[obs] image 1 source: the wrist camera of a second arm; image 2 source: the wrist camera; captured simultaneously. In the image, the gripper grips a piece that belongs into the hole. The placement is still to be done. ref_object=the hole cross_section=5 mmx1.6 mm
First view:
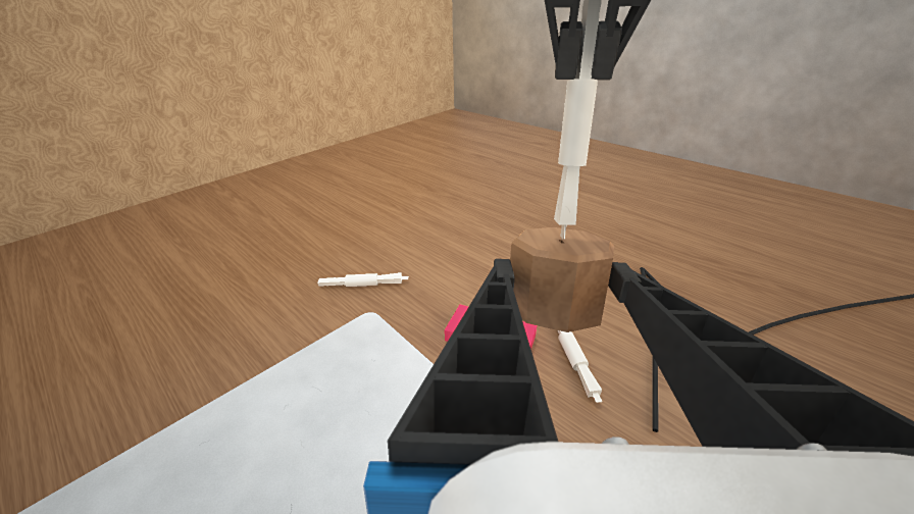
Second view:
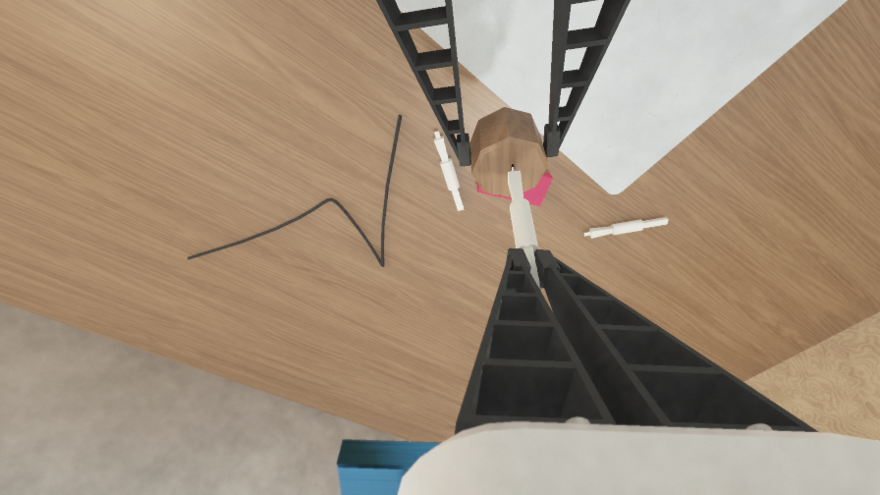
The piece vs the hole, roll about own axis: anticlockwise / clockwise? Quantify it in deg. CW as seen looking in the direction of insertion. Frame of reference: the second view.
Unclear from this view: somewhere between 13.0° clockwise and 26.0° anticlockwise. A closer look or another angle would help.
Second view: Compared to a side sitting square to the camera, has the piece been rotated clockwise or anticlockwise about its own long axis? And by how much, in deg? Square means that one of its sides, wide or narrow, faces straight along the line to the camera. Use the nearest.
Hard to tell from this view: somewhere between 13.0° clockwise and 26.0° anticlockwise. I'd look again from closer, or from another side.
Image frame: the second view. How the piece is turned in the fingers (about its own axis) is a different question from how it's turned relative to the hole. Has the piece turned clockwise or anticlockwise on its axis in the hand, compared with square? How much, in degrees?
Can't tell exactly from this view: probably between 5.0° clockwise and 34.0° anticlockwise. A closer look or another angle would help.
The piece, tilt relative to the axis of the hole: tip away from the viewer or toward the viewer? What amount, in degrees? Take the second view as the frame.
0.3° toward
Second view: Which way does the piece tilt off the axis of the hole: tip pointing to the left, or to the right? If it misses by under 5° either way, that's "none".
none
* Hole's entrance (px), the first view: (561, 241)
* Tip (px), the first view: (562, 237)
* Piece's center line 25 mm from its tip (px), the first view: (570, 177)
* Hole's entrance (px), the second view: (512, 167)
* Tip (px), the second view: (512, 169)
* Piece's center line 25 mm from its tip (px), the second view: (518, 200)
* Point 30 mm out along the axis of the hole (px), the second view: (519, 204)
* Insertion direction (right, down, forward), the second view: [0.02, -0.78, 0.63]
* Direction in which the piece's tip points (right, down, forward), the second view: [0.01, -0.78, 0.63]
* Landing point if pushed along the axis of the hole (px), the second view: (512, 167)
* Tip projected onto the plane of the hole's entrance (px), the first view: (562, 241)
